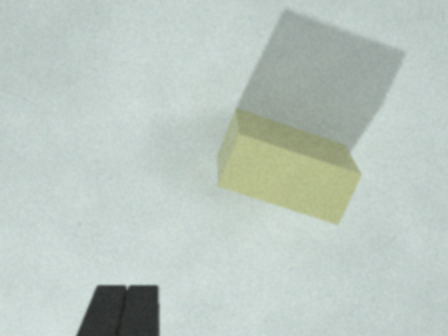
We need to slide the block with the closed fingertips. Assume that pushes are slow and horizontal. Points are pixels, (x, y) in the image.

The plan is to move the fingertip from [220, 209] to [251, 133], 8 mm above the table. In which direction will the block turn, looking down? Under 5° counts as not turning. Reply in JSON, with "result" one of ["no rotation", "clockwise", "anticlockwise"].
{"result": "clockwise"}
